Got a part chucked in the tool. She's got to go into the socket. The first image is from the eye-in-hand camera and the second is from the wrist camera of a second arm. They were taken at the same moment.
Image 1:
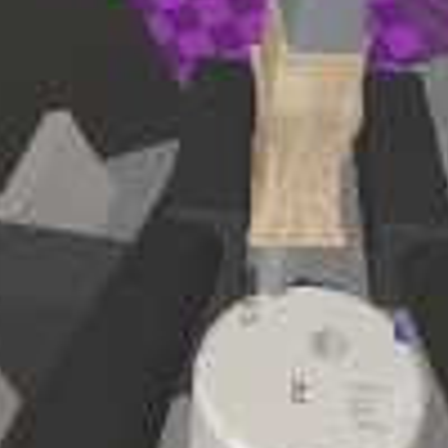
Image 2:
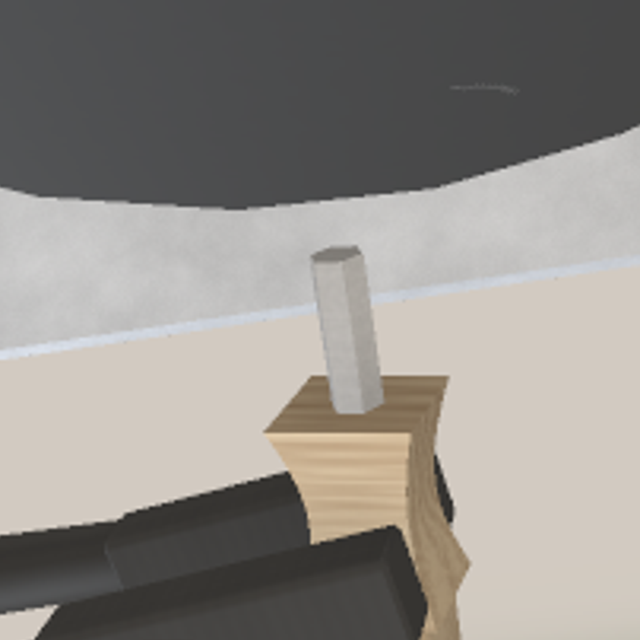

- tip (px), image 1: (273, 284)
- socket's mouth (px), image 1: (329, 343)
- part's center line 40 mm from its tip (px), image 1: (312, 49)
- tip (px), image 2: (336, 254)
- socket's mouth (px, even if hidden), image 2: (351, 89)
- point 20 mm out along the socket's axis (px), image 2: (376, 303)
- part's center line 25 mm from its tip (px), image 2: (373, 502)
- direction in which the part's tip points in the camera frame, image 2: [-0.14, -0.87, -0.48]
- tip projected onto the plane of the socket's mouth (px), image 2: (317, 110)
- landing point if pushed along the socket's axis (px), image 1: (266, 347)

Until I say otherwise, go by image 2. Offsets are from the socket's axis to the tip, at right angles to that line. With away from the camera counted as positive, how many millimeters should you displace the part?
8.4 mm

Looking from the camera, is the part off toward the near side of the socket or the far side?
Near side

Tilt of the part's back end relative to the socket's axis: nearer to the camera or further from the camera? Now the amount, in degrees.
further, 2.2 degrees

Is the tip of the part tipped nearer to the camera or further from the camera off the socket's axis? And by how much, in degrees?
nearer, 2.2 degrees

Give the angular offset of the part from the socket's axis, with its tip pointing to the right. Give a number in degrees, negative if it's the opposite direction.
-1.3

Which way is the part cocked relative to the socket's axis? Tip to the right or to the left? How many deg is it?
left, 1.3 degrees

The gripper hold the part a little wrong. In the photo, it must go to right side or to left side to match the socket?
Right side

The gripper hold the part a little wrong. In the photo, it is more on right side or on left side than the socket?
Left side
